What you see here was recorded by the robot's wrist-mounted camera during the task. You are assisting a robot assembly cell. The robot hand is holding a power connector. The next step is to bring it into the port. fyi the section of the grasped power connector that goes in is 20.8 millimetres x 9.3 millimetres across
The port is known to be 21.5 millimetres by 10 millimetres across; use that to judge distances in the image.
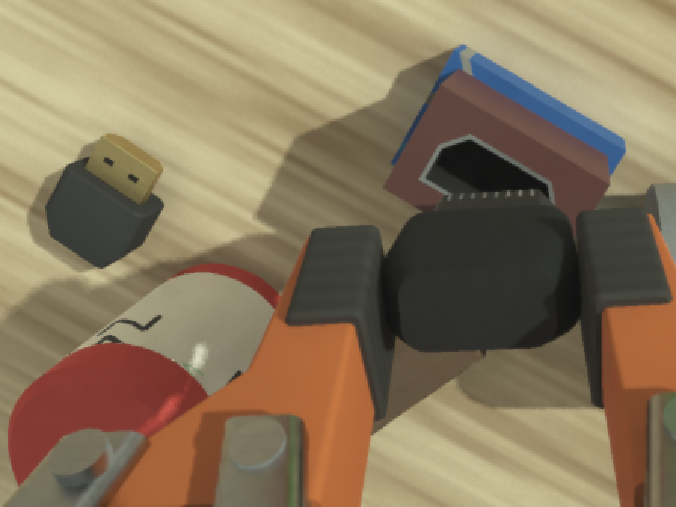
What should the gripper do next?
Swing the power connector's tail end 2° left and 5° away from the camera, pivoting on its tip. Turn it 34° clockwise, as seen from its tail end. Move the power connector 1.9 mm left and 1.8 mm towards the camera. Then slide it straight in.
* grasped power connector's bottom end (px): (493, 220)
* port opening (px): (494, 186)
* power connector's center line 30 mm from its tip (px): (481, 288)
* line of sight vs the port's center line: 18°
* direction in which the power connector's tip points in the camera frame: [0.06, -0.16, 0.99]
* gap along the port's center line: 10.7 mm
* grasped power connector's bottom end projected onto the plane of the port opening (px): (501, 199)
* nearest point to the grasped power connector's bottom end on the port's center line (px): (486, 205)
